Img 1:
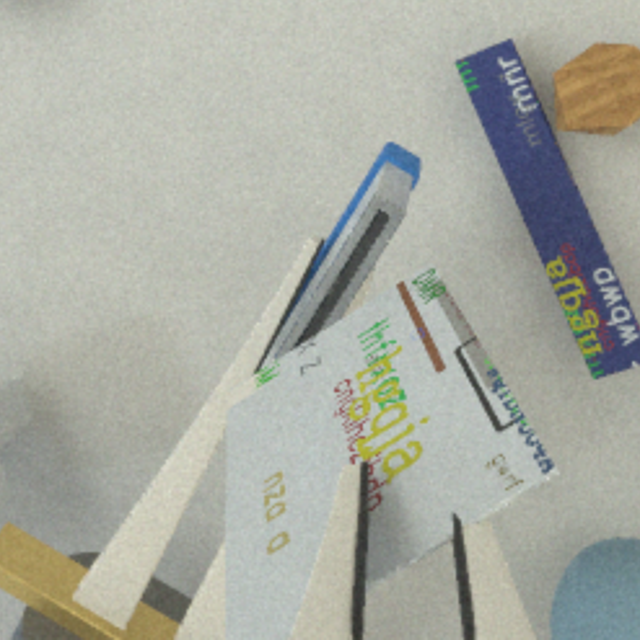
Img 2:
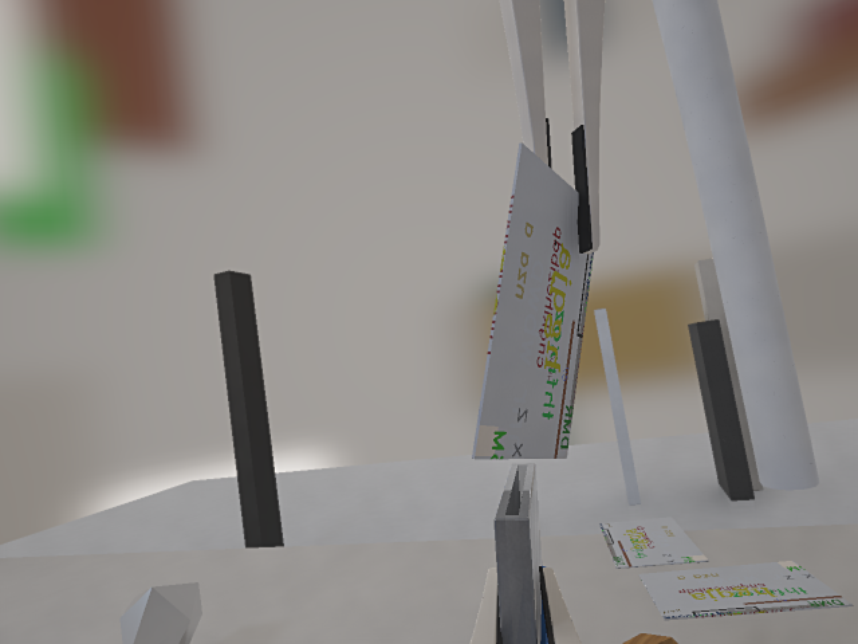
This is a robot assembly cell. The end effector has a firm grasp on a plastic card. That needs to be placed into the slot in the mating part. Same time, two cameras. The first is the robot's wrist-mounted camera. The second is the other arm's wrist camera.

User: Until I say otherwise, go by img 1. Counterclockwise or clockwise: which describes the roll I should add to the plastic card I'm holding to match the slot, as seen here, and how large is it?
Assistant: Counterclockwise, 27°.

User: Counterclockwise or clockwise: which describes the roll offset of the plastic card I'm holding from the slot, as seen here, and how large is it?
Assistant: Clockwise, 27°.

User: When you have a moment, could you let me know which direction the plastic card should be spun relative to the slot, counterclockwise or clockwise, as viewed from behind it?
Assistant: Counterclockwise

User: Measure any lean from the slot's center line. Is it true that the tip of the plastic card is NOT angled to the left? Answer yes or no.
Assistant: no

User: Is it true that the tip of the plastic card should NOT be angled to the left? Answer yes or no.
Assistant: yes

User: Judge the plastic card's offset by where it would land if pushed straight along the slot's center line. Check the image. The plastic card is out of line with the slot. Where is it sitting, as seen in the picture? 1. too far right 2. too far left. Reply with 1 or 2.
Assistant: 1

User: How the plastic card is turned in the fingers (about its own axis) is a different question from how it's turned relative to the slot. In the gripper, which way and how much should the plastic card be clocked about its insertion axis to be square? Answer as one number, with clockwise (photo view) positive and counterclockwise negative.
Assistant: 30°

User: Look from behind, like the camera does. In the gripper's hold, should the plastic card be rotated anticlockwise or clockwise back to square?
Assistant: It should be rotated clockwise by 30 degrees.

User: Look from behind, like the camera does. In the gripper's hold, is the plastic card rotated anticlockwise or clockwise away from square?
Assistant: It's rotated anticlockwise by 30 degrees.
